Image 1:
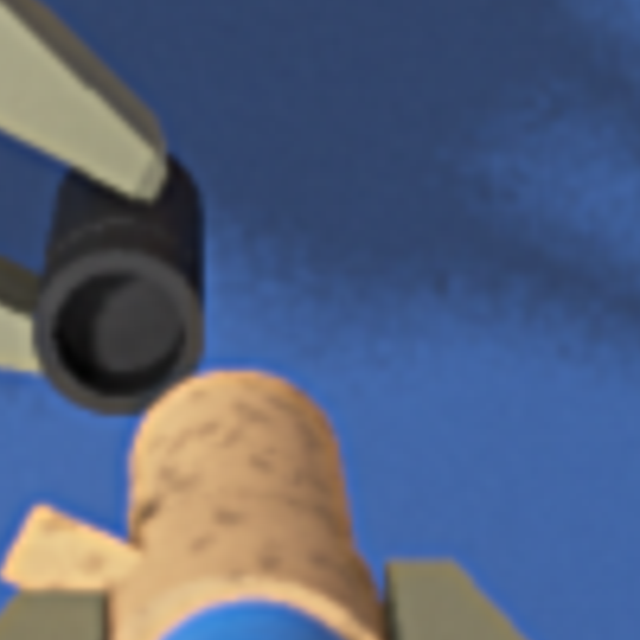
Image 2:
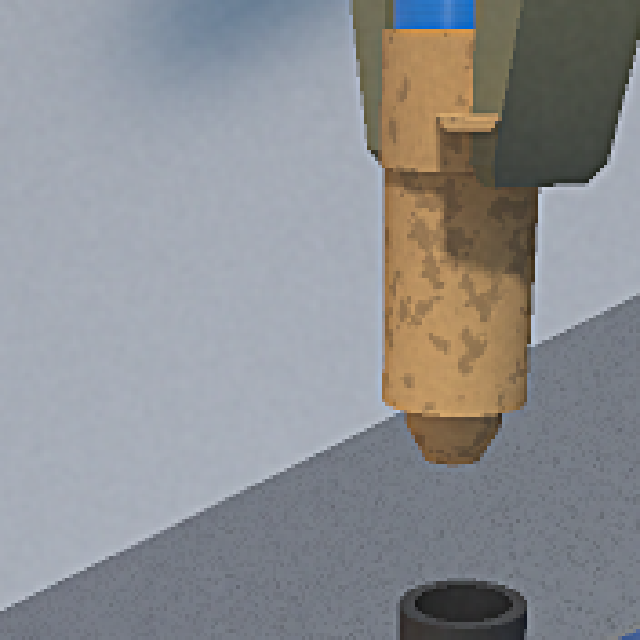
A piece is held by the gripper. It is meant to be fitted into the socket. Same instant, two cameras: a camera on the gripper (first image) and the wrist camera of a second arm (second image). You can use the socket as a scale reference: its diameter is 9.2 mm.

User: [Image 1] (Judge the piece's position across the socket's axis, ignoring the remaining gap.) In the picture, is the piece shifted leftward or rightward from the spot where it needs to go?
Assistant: It's shifted rightward.

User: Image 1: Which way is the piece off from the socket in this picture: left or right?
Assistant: right

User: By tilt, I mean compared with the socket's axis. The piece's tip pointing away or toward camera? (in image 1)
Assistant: toward

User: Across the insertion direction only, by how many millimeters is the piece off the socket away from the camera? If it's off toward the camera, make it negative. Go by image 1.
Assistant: +3 mm

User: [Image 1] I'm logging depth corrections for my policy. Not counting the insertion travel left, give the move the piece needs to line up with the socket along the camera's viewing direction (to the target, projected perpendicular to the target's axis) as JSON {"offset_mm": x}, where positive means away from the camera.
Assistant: {"offset_mm": -3}

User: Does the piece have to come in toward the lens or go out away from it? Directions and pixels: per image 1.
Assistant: in
